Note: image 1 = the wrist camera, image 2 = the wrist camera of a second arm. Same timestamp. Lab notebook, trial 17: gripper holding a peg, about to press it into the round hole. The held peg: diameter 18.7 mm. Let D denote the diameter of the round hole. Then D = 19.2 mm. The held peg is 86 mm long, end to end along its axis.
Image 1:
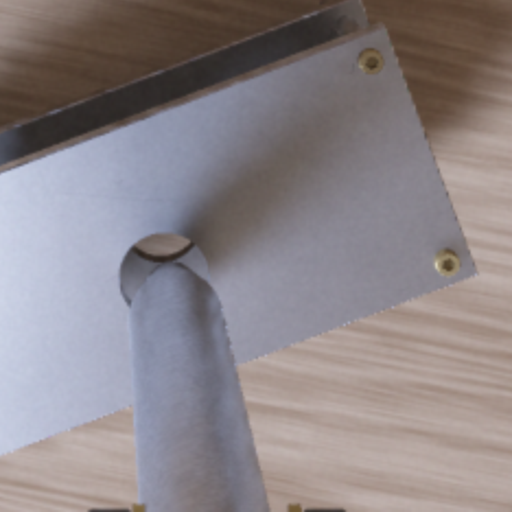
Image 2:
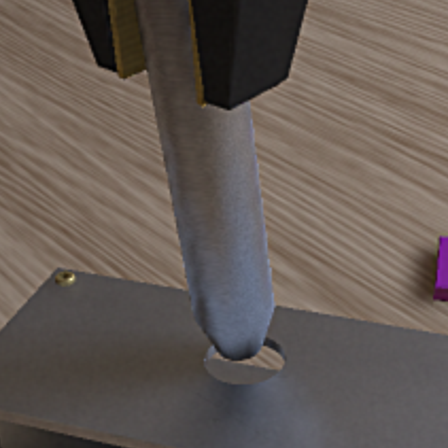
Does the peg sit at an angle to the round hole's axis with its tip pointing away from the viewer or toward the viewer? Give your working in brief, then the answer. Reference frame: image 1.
If it were straight, the peg would be seen about 32° from end-on
It's seen about 29° from end-on
Its rear end leans 32 - 29 = 3° toward the viewer, so its tip points away from the viewer
=> Away

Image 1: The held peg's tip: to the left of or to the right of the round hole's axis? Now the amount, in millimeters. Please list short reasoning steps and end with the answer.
Tip at [171, 287], round hole at [164, 278]
Gap along the axis ≈ 3.0 mm
Pushed straight in, it lands at [170, 278]
Its miss has a component of 6.4 px to the right
Scale that way ≈ 4.75 px/mm
Offset = 6.4 / 4.75 = 1.3 mm
=> Right, 1.3 mm

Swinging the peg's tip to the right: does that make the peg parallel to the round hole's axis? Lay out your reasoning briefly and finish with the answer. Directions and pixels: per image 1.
Tip at [171, 287]
50 mm back along its center line: [198, 475]
If it were straight, that would be at [185, 496]
The difference has a component of 14.7 px to the right
At about 6.61 px/mm, that's 14.7 / 6.61 = 2.2 mm
Its rear end leans asin(2.2 / 50) = 3° that way, so its tip points to the left
=> Yes
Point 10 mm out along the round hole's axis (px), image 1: [165, 309]
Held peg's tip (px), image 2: [239, 346]
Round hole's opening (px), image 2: [244, 358]
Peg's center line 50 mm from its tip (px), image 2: [210, 155]
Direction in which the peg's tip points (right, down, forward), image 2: [0.09, 0.76, 0.64]
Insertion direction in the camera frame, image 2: [0.02, 0.78, 0.63]
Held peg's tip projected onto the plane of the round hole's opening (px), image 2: [240, 356]
